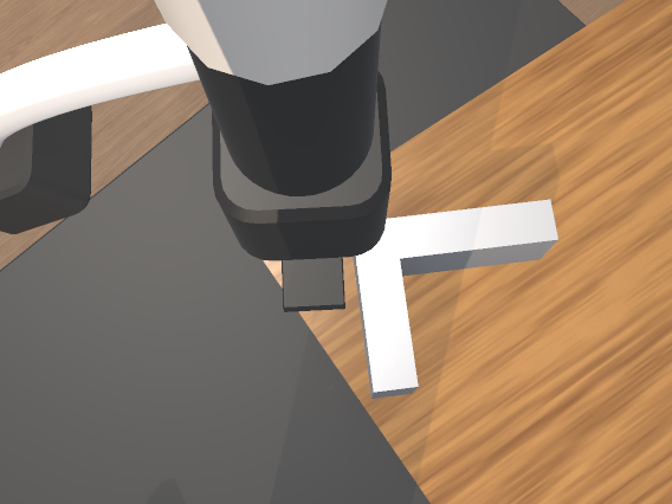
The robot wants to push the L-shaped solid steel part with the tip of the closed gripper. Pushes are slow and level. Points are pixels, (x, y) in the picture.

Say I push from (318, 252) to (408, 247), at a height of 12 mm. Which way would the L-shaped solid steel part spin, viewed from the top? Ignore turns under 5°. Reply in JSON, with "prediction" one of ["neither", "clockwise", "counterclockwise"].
{"prediction": "clockwise"}
